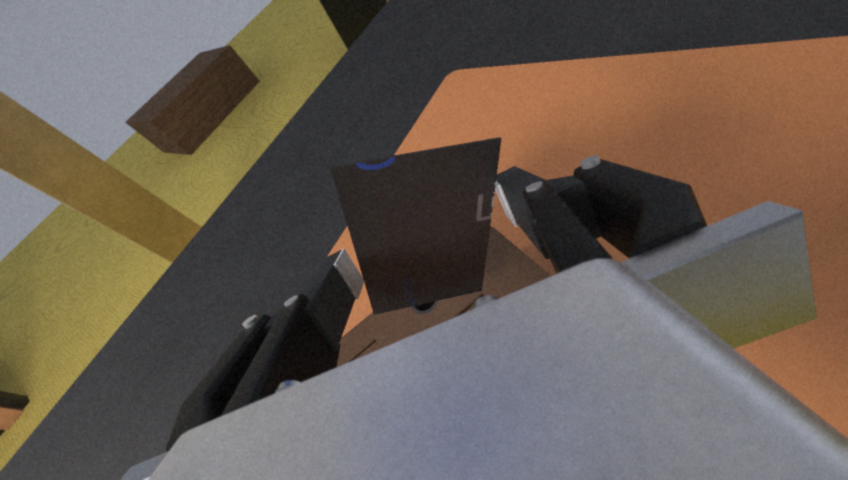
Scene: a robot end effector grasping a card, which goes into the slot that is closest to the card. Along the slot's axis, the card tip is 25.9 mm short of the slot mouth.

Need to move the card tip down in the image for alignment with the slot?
yes

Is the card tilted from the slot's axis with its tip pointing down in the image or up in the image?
down

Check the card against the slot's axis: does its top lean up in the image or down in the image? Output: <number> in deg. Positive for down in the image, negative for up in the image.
-5.7

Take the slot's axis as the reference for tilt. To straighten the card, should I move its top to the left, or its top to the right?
Top to the left

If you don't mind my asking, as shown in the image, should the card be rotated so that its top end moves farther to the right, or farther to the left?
Its top end should move 19.9° farther to the left.

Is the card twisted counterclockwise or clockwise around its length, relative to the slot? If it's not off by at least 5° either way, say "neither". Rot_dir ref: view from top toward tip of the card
clockwise
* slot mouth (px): [444, 326]
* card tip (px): [428, 302]
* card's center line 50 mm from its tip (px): [423, 231]
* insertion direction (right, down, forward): [0.39, 0.55, 0.74]
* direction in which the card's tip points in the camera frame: [0.05, 0.67, 0.74]
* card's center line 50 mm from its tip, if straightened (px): [379, 247]
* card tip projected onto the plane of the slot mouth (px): [446, 322]
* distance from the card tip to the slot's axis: 2.6 mm
